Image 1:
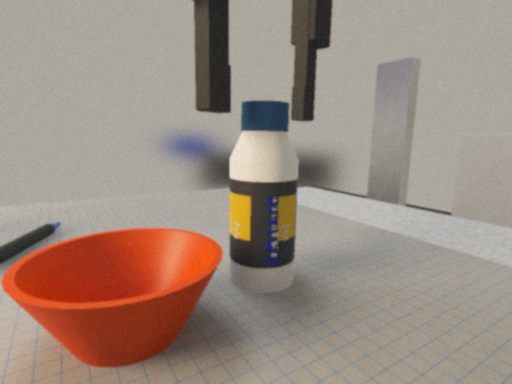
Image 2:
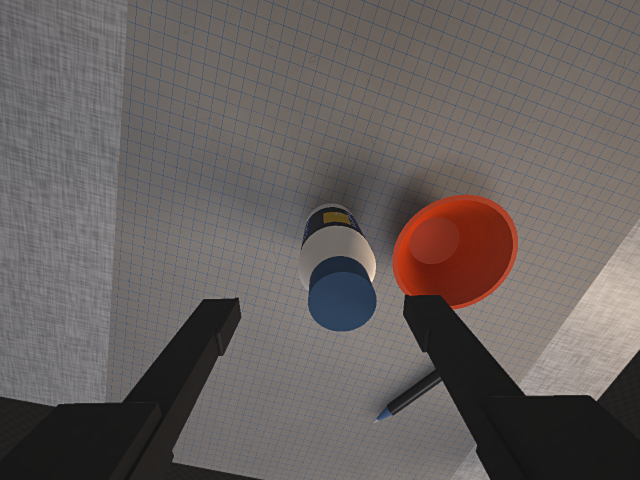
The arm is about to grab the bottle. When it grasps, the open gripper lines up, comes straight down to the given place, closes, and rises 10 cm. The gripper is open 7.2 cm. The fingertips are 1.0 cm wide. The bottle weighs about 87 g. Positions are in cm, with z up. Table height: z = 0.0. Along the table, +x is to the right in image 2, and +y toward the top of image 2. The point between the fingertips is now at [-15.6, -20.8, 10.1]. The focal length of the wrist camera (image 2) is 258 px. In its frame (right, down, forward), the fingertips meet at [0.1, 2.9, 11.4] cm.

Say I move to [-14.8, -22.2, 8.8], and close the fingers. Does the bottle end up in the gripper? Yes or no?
No
